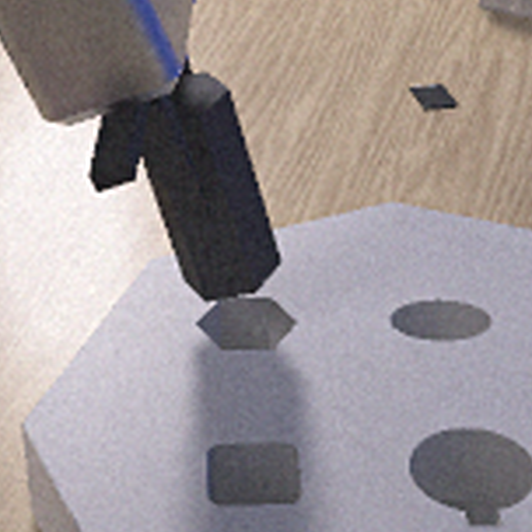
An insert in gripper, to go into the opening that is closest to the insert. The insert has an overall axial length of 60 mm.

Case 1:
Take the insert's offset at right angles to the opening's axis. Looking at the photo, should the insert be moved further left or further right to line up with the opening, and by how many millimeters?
Further right, 4.1 mm

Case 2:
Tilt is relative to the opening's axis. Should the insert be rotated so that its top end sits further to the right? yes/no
yes

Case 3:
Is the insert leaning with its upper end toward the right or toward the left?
Its upper end is leaning toward the left.

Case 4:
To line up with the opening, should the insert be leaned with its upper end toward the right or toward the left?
Its upper end should be leaned toward the right.

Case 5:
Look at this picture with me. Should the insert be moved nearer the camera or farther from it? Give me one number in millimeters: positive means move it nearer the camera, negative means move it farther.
+5.7 mm

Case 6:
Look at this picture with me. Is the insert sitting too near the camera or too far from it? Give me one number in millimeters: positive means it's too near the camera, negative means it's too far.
-5.7 mm
